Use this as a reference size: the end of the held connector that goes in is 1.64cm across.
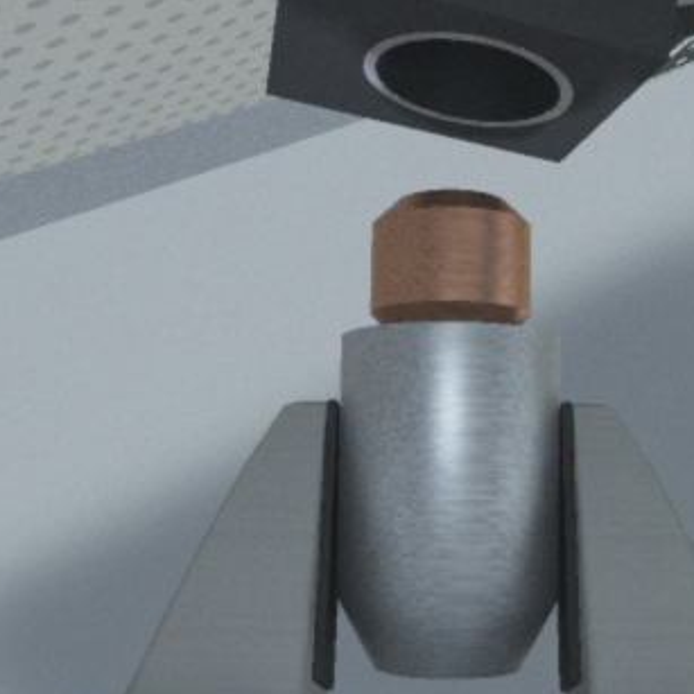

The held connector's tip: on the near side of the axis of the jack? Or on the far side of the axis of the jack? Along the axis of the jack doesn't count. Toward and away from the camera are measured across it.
far side
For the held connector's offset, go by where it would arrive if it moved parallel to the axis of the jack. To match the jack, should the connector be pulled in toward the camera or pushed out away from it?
Pulled in
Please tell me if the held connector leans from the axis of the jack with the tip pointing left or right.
left
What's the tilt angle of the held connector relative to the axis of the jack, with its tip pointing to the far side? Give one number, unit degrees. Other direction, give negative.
-1
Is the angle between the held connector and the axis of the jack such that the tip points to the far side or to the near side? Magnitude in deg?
near side, 1 degree
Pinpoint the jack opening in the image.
[467, 83]
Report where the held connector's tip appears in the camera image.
[451, 205]
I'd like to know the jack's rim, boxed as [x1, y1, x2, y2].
[375, 38, 560, 121]
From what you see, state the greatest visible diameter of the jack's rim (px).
187 px
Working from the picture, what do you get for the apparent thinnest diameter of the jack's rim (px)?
78 px
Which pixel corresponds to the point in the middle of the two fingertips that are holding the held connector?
[449, 415]
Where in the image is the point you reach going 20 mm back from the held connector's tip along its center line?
[449, 398]
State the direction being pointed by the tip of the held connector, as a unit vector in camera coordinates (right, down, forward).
[0.01, -0.99, 0.12]
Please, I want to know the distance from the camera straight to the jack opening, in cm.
10.0 cm
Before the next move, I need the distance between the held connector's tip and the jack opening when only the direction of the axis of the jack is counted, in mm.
7.6 mm
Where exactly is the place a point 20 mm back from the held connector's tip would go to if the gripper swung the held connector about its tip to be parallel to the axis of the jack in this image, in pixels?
[420, 395]
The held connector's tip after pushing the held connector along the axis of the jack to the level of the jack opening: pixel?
[463, 135]
